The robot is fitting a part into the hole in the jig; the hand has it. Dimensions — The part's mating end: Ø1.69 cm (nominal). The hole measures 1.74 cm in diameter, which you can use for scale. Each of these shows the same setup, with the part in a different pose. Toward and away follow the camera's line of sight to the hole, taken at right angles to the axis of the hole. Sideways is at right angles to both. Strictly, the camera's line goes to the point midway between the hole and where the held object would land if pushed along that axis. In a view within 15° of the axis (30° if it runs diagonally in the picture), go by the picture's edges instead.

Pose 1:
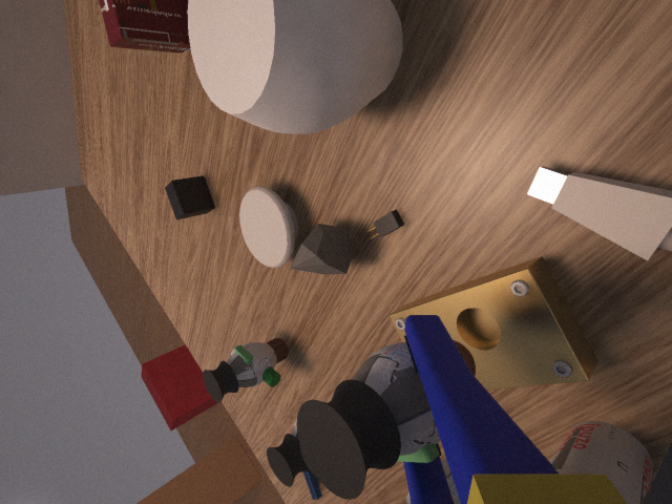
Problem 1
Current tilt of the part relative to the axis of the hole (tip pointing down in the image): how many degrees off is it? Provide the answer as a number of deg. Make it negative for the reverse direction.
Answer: 5
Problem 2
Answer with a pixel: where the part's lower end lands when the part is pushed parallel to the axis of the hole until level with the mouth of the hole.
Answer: (486, 330)
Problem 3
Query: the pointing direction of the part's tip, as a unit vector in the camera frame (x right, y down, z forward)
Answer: [0.72, -0.16, 0.67]

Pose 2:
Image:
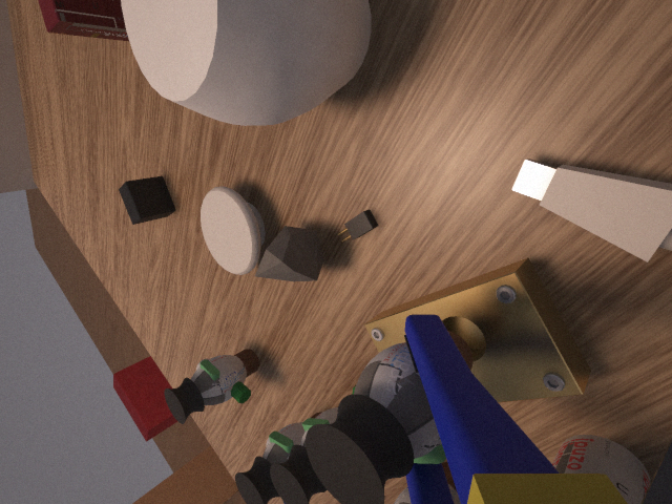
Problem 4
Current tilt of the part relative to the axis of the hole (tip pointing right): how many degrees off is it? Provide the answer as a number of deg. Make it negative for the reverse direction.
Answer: 0
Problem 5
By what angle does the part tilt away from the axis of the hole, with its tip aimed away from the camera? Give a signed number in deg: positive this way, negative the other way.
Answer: 0
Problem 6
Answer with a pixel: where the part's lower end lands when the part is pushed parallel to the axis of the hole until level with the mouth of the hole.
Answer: (460, 339)
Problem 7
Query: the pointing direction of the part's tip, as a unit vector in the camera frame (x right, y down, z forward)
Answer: [0.65, -0.29, 0.70]

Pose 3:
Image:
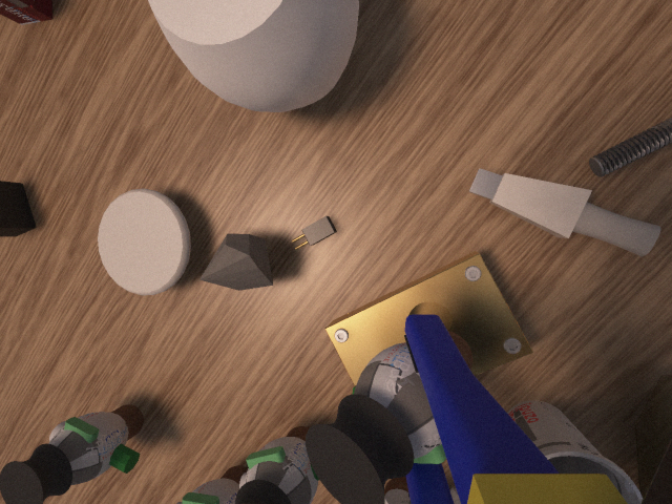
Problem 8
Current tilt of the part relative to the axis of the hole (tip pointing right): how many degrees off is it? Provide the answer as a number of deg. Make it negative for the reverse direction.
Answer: 26
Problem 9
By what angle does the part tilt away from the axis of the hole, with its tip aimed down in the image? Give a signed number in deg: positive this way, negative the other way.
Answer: -14
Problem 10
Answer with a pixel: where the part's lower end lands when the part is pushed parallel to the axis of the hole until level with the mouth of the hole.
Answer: (447, 335)
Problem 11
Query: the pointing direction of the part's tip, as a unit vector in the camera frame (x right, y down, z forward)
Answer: [0.65, -0.29, 0.70]

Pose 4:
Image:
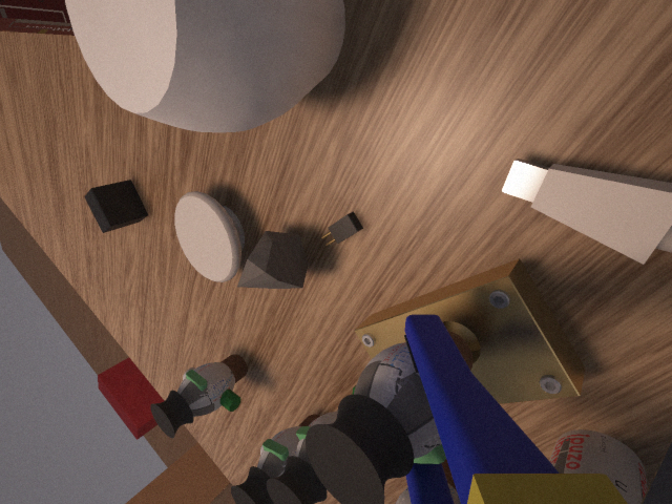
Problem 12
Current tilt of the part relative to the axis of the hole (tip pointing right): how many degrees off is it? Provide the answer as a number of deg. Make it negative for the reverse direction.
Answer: 5
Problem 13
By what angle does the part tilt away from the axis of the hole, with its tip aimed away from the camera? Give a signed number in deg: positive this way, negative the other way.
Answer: 2
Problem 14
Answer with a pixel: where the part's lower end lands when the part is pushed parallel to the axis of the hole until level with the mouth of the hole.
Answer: (454, 344)
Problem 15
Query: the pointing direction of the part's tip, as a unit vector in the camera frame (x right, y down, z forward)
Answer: [0.65, -0.29, 0.70]

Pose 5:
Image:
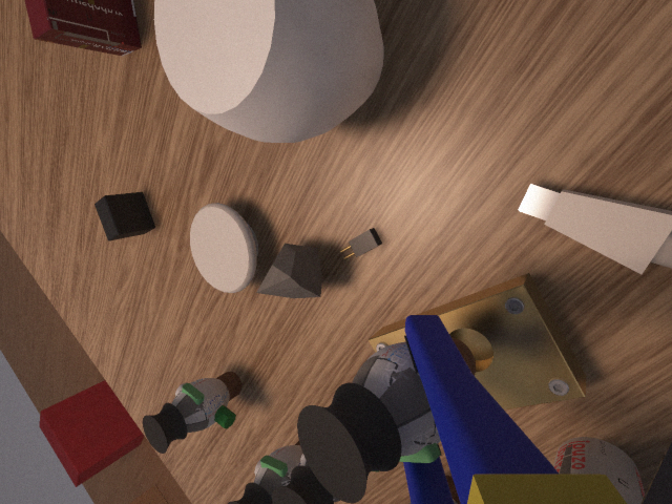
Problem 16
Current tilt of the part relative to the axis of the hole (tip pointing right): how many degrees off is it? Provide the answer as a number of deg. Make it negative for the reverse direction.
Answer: 12
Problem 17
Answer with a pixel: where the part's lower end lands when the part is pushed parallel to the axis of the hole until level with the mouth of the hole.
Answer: (467, 337)
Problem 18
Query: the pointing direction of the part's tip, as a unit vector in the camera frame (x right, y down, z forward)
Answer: [0.72, -0.20, 0.67]

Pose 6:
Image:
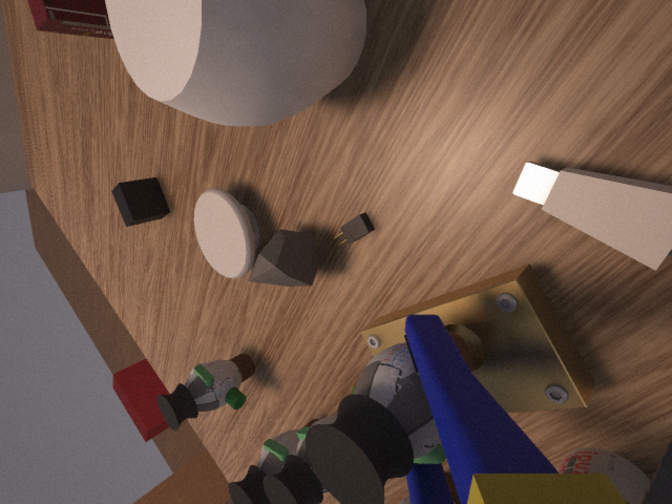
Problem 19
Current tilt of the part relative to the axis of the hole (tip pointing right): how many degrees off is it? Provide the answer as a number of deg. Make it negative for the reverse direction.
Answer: 0
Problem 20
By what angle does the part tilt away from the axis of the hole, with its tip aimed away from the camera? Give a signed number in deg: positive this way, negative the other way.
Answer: 0
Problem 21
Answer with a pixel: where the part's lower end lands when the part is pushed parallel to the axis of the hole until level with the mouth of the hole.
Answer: (454, 346)
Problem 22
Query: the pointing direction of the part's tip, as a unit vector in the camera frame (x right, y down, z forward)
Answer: [0.65, -0.29, 0.70]

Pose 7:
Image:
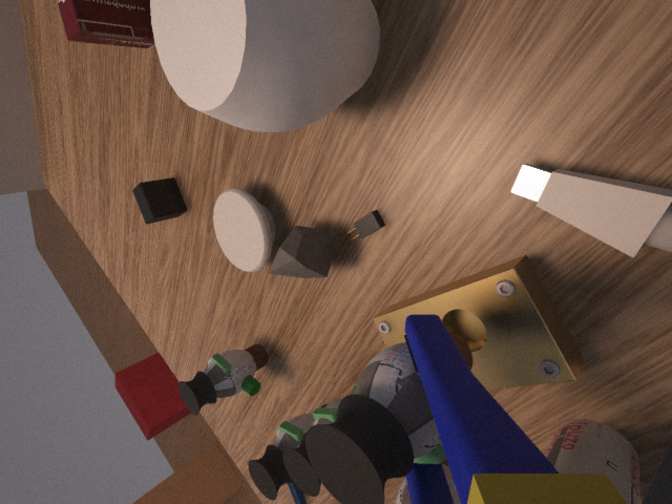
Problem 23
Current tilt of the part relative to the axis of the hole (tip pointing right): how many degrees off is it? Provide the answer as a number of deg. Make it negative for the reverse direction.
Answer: 0
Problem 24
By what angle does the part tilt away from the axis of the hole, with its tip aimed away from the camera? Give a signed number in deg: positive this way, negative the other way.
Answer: 0
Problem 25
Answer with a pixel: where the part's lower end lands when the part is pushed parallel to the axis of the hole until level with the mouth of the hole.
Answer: (471, 327)
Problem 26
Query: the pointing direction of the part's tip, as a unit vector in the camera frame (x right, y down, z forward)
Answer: [0.65, -0.29, 0.70]

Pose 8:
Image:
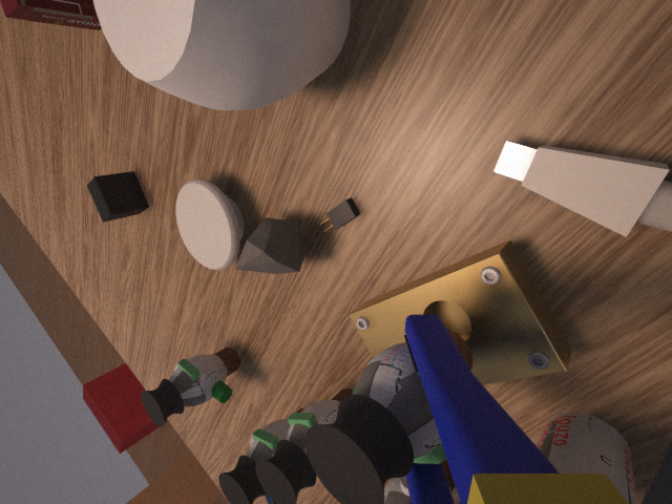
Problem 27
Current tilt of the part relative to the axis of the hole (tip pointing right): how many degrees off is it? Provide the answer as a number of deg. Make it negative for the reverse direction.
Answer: 3
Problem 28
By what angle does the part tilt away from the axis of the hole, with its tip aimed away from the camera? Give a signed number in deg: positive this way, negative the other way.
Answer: -2
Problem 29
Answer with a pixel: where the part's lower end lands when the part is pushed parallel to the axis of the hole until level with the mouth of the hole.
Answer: (458, 340)
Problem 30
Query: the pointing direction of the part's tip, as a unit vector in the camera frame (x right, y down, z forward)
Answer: [0.65, -0.29, 0.70]
